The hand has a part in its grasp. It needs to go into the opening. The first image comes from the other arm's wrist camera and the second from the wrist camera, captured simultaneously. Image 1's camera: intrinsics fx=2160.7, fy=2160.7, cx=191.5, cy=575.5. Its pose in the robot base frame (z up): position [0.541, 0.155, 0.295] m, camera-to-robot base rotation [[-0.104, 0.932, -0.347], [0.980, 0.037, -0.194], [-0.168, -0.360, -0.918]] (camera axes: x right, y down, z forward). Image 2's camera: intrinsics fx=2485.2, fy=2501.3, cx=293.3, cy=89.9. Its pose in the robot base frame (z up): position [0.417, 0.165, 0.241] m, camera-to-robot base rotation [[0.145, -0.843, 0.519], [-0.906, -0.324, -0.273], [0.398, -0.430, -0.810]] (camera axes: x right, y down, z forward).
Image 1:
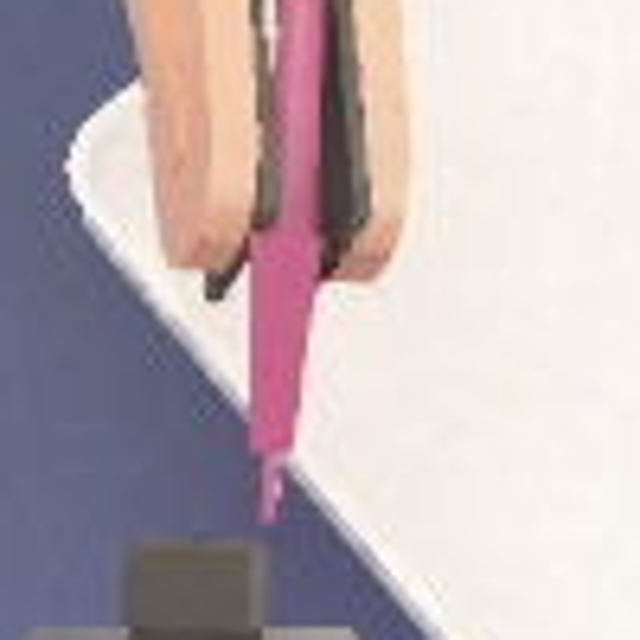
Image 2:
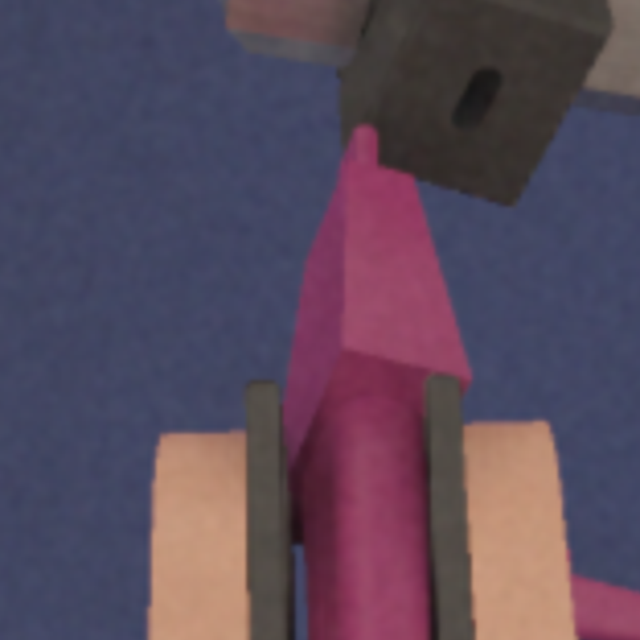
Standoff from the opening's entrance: 1.8 mm
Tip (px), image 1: [267, 519]

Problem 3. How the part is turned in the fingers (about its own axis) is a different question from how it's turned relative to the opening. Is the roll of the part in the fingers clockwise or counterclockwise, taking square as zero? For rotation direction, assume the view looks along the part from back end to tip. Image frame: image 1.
Clockwise

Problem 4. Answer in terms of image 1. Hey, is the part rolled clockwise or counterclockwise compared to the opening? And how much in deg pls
Counterclockwise, 4°

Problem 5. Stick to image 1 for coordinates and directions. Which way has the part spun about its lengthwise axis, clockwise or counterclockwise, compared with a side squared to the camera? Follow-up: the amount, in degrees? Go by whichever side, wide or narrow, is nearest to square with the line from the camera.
Unclear from this view: somewhere between 31° clockwise and 33° counterclockwise. A closer look or another angle would help.
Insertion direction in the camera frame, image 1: [-0.03, 1.00, 0.05]
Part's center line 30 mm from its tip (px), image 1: [294, 128]
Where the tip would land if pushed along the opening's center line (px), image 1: [266, 543]
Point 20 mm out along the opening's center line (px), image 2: [517, 383]

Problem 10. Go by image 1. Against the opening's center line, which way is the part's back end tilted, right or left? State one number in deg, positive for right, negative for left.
2

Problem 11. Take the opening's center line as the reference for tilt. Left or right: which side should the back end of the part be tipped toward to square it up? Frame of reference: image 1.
Left
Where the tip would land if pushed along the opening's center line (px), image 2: [355, 129]
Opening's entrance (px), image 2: [476, 99]
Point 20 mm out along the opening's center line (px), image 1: [204, 278]
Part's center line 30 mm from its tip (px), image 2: [368, 613]

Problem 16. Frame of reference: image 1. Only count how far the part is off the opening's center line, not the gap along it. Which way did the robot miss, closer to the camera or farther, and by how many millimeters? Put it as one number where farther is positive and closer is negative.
+3.2 mm
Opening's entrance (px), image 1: [197, 542]

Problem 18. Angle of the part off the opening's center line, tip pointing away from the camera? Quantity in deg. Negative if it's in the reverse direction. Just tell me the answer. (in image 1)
1

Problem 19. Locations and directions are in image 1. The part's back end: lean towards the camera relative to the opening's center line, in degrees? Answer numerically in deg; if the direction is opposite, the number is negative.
1

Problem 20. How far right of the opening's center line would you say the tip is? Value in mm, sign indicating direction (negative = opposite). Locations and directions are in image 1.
5.3

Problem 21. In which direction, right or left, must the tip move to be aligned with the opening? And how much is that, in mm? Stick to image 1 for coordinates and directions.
Left, 5.3 mm
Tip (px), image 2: [357, 152]
